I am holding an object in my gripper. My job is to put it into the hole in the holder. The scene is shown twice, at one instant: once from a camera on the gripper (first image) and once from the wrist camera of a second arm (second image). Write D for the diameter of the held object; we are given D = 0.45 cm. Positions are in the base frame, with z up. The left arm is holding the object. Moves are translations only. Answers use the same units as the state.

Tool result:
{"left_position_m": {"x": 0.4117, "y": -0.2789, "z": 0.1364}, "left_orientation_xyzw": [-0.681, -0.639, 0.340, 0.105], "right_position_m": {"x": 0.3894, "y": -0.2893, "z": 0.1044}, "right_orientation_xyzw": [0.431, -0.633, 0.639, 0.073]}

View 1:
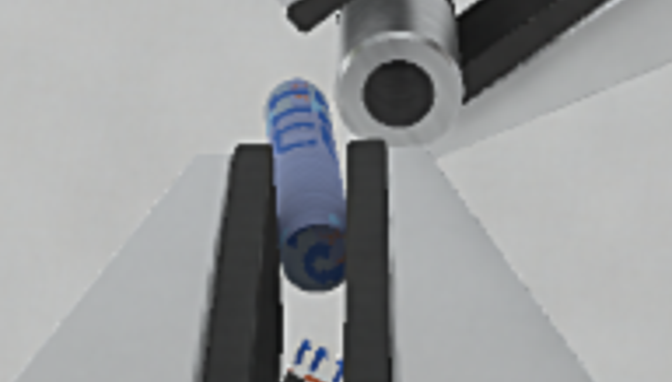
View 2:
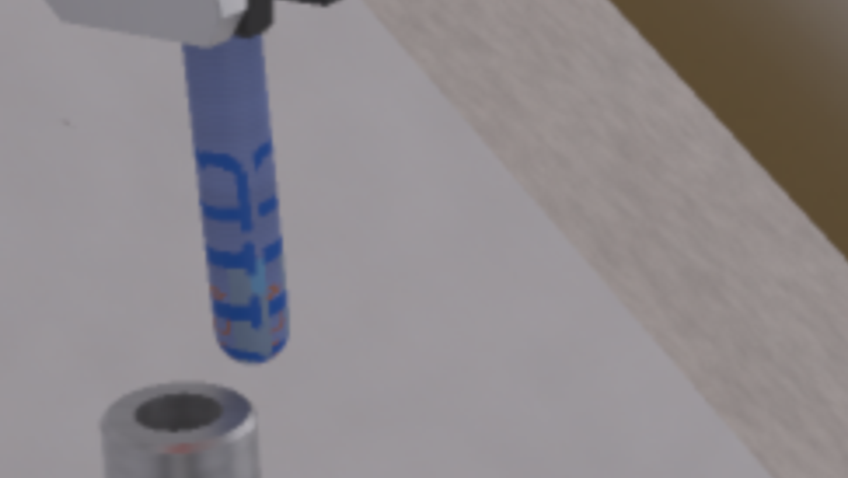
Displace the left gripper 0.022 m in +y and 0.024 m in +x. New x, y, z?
{"x": 0.4357, "y": -0.2569, "z": 0.1364}
